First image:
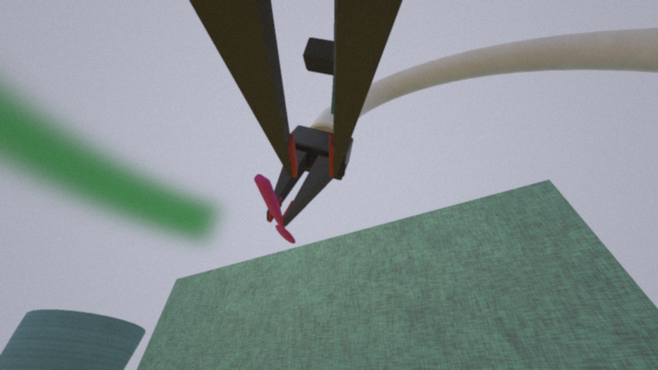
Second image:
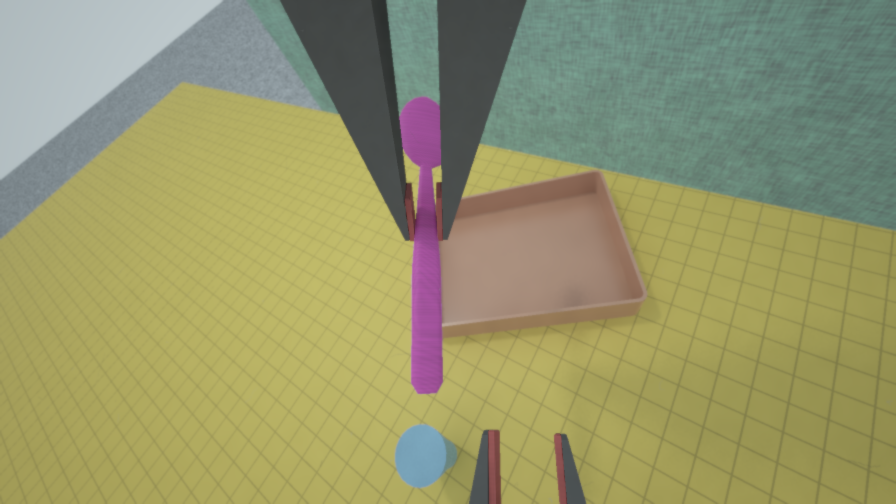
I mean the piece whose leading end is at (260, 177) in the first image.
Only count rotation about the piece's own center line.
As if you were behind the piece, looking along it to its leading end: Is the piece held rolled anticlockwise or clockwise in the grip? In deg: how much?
anticlockwise, 18.3°
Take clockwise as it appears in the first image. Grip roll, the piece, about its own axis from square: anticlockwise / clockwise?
clockwise
